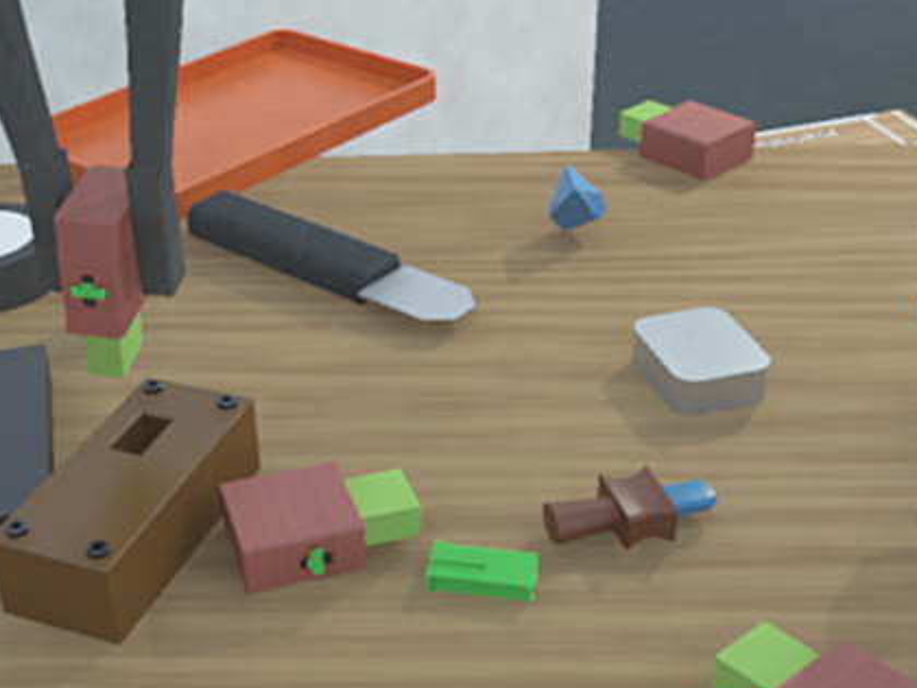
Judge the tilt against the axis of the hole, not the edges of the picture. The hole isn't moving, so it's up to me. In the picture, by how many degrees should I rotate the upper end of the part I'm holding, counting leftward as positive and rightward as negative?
4.0°

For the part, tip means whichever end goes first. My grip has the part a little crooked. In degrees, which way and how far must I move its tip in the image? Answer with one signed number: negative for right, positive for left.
-4.0°

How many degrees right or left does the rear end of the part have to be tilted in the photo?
4.0° left.

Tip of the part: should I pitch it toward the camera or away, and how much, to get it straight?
Toward, 2.4°

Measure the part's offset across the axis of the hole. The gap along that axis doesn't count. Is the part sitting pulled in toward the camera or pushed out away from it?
Pushed out away from the camera, 5.5 mm.

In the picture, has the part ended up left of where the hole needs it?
Yes

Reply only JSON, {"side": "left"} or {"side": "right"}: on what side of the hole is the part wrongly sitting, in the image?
{"side": "left"}

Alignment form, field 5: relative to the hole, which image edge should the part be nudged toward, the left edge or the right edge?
Right edge

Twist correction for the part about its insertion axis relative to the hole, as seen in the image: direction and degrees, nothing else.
clockwise 14.0°

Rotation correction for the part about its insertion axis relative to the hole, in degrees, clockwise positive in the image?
+14.0
